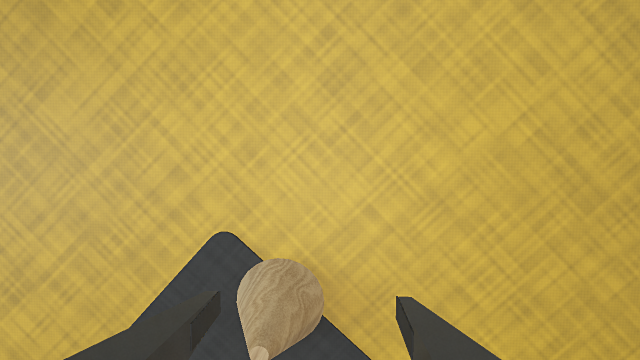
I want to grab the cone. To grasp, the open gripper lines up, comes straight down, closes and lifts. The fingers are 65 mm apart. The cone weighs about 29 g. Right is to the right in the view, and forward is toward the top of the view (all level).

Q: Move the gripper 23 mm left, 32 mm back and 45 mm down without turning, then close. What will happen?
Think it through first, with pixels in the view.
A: Open fingertips: (208, 323) and (333, 327)
Their height above the table: 31 mm
Way in: clear.
The fingers overlap it by 24 mm from their tips.
Width at the pads: 28 mm
Once gripped, the pads press on it about 20° from head-on.
Weight: about 29 g
Center of mass: (275, 314), 1 mm horizontally from the middle of where it's gripped
The pads can hold that.
Answer: It's held firmly, and lifts cleanly.

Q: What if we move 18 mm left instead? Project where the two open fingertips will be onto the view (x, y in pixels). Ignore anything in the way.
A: (174, 300) and (347, 306)

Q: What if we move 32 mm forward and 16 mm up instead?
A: (200, 226) and (407, 230)

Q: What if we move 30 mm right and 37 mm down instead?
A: (309, 269) and (447, 273)
